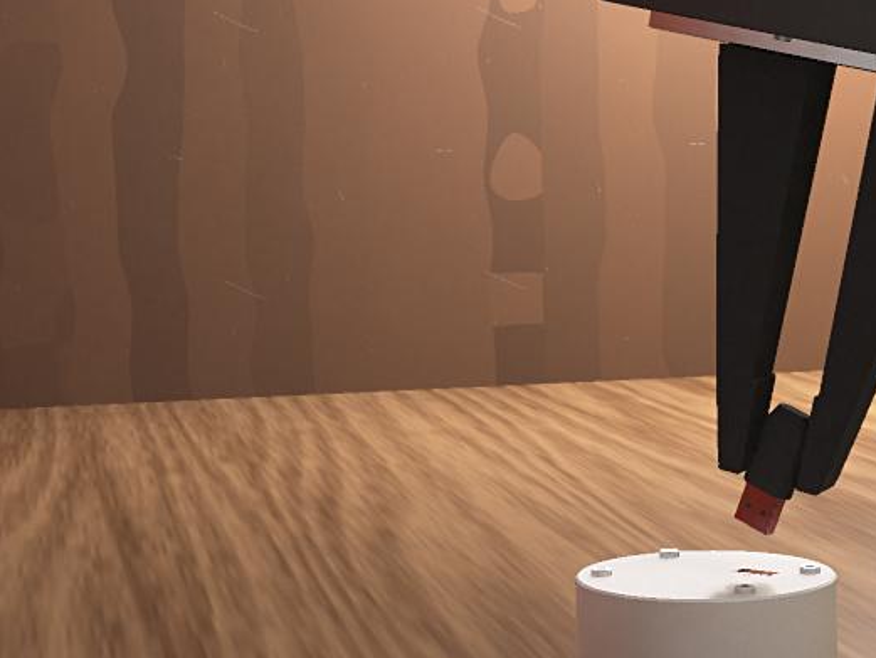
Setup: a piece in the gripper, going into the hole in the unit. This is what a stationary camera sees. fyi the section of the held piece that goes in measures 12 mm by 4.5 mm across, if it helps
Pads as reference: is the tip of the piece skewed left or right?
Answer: Left
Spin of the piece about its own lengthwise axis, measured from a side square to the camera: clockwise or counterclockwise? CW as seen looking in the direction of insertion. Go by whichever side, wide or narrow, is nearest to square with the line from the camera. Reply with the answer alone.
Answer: Clockwise
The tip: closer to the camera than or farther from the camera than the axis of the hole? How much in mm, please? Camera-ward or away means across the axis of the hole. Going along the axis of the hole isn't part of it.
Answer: Can't tell exactly from this view: somewhere between 6 mm closer and 5 mm farther. I'd look again from closer, or from another side.
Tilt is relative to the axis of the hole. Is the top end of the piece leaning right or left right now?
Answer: Right
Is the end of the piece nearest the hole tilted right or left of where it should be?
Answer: left
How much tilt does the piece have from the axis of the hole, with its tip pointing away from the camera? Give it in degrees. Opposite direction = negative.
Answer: 9
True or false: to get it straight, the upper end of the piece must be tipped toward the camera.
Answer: False
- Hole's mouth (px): [757, 572]
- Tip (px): [753, 526]
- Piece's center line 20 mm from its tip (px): [775, 464]
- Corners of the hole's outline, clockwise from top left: [734, 571], [743, 568], [780, 572], [770, 575]
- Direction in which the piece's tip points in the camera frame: [-0.30, 0.92, 0.25]
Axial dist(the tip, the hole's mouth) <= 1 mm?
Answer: No
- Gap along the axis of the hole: 14 mm
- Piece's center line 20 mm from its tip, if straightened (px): [752, 458]
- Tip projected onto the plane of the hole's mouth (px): [754, 573]
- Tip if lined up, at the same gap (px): [756, 525]
